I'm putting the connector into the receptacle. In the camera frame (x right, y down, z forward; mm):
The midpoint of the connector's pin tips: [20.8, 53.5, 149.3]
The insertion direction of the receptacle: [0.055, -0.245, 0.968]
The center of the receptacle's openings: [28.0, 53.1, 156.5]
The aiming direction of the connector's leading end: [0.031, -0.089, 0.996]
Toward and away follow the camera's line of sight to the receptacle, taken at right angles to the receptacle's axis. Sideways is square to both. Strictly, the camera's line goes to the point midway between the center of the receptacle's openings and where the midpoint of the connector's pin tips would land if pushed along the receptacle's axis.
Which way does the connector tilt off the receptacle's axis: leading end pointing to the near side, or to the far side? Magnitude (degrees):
9 degrees to the far side
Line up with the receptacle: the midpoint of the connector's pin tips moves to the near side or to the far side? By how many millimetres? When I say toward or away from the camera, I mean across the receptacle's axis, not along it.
3 mm to the far side
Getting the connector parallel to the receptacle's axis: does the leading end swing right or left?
right
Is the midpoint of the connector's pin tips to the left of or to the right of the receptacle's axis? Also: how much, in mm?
6 mm left
